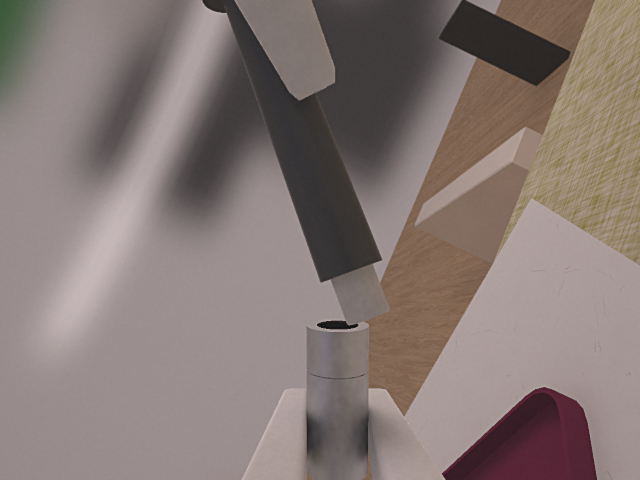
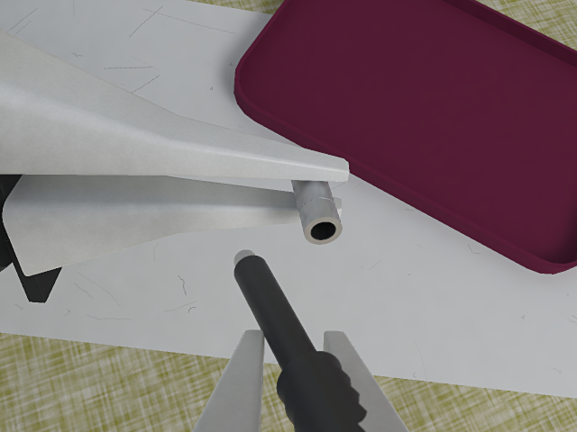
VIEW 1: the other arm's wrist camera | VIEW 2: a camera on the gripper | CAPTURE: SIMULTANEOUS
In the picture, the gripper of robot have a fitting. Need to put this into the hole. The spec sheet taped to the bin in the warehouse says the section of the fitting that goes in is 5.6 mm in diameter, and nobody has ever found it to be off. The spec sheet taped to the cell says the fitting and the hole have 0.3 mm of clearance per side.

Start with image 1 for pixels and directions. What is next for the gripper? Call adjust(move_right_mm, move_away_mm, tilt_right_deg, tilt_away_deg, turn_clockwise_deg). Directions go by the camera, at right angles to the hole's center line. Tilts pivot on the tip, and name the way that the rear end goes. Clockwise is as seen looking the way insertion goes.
adjust(-4.3, 20.2, 21, -8, 0)
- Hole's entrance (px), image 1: [337, 324]
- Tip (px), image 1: [368, 317]
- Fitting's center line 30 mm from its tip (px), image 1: [285, 95]
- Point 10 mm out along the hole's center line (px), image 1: [337, 262]
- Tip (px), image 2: [244, 259]
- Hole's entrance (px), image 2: [323, 231]
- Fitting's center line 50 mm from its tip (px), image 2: [319, 398]
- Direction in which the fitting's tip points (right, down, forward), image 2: [-0.30, -0.37, 0.88]
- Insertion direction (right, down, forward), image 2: [-0.14, -0.68, 0.72]
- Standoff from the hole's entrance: 5.5 mm
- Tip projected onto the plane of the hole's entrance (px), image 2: [242, 243]
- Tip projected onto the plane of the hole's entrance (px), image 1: [368, 361]
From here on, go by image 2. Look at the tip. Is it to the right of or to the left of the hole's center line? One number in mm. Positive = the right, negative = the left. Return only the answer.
-20.6
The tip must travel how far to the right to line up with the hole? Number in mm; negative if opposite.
20.6
